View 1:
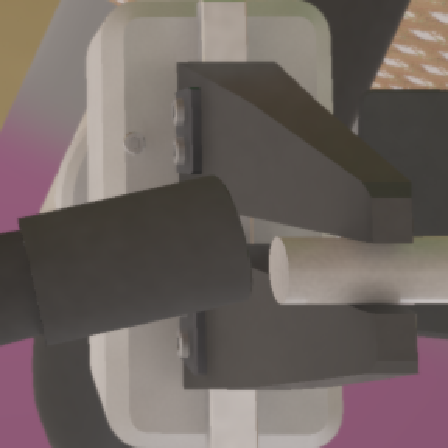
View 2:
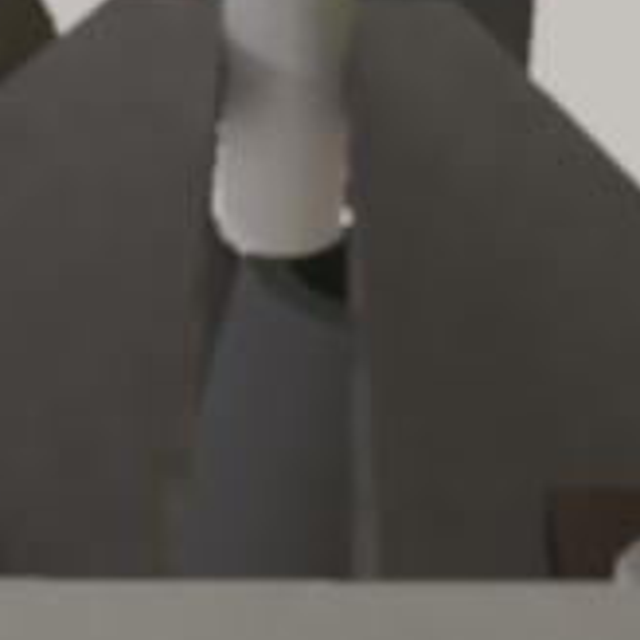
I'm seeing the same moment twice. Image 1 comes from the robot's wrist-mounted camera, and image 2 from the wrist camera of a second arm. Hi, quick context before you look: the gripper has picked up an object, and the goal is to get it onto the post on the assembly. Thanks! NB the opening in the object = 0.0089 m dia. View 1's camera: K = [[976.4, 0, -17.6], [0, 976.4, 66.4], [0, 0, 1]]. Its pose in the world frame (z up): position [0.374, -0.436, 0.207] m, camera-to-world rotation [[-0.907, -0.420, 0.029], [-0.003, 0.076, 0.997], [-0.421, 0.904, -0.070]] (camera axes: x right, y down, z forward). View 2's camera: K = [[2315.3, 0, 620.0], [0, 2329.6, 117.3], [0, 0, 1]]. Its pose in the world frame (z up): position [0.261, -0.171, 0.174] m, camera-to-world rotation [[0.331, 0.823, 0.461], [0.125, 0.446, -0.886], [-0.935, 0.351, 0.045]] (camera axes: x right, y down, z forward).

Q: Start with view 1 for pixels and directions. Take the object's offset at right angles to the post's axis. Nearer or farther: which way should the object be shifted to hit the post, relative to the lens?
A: Farther

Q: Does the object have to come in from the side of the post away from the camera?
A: No

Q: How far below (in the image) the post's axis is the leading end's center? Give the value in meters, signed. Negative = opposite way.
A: -0.0041

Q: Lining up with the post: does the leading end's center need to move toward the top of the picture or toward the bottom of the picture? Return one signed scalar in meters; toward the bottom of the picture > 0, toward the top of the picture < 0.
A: 0.0041

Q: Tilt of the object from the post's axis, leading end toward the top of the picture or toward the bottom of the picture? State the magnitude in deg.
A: 12° up

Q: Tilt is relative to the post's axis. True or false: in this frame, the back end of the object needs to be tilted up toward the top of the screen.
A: True
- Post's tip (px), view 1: (278, 270)
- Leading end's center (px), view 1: (230, 236)
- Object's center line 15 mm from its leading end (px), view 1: (107, 264)
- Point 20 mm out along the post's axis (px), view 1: (121, 270)
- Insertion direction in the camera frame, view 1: [1.00, 0.00, 0.00]
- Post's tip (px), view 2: (281, 224)
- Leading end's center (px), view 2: (346, 272)
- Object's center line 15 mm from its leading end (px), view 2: (295, 440)
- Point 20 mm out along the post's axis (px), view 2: (272, 468)
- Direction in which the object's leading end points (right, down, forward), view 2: [0.30, -0.87, -0.39]
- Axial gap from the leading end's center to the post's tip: 0.0080 m
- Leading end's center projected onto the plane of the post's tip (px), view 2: (351, 175)
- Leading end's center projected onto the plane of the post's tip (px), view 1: (296, 236)
